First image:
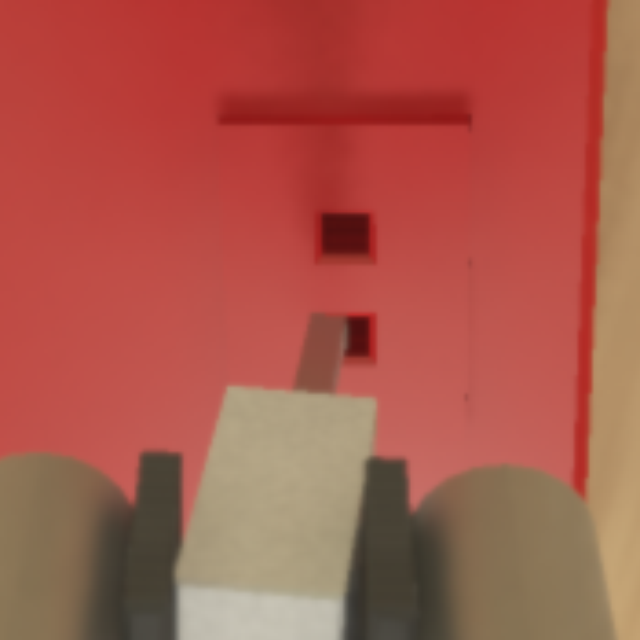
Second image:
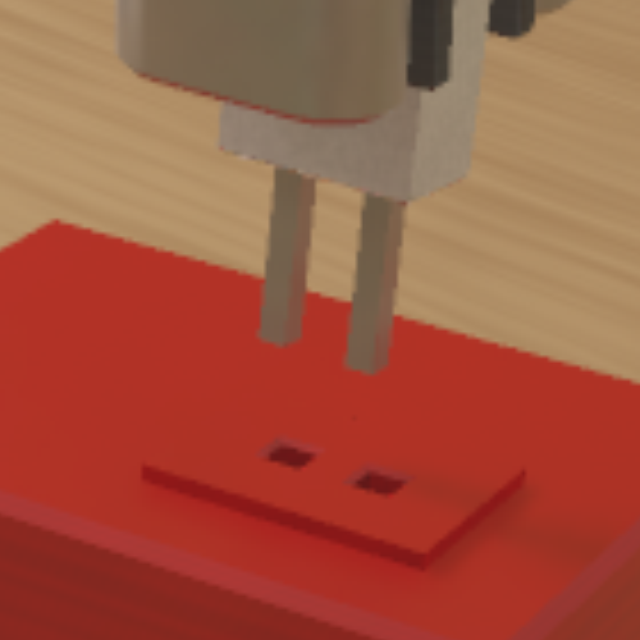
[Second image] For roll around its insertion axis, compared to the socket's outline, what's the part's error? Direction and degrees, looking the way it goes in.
Clockwise 3°

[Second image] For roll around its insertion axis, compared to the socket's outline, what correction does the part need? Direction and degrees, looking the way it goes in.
Counterclockwise 3°

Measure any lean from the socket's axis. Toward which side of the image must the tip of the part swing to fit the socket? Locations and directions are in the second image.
Right

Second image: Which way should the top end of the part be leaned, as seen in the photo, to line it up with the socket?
Left

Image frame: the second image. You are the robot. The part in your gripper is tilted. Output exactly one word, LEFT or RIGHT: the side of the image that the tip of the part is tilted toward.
LEFT

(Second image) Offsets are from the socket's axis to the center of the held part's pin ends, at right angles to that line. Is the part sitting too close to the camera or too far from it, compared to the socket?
Too far

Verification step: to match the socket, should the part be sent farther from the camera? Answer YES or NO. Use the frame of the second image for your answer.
NO

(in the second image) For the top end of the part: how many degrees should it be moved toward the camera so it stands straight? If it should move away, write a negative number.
+4°

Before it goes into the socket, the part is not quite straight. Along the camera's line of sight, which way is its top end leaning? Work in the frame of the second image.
Away from the camera

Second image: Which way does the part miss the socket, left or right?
left
